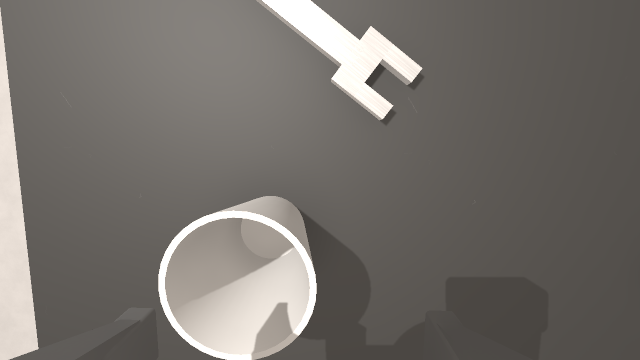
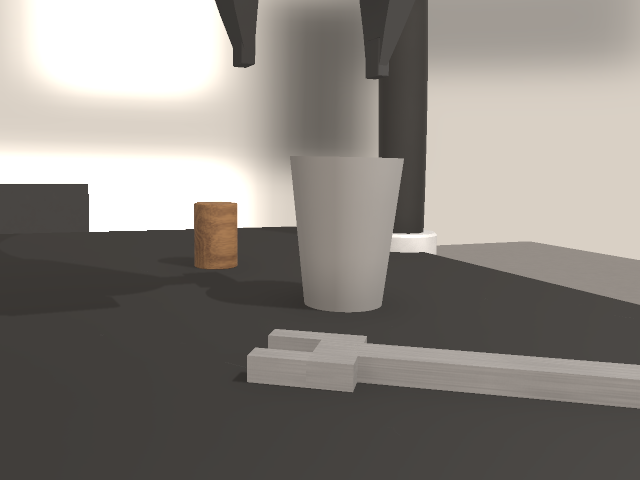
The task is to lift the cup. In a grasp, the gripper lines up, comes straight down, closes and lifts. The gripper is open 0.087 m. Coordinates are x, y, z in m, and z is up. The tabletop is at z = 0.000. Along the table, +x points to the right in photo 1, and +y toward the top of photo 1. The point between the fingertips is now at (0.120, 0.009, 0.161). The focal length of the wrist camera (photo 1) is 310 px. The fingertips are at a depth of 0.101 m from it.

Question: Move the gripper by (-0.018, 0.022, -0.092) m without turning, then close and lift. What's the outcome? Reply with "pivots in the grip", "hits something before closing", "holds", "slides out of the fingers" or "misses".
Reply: hits something before closing

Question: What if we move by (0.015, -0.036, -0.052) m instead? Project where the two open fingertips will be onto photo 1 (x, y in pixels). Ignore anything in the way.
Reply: (245, 334) and (416, 336)

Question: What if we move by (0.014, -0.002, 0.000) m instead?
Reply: (201, 339) and (466, 342)

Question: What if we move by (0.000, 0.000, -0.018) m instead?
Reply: (182, 303) and (408, 306)
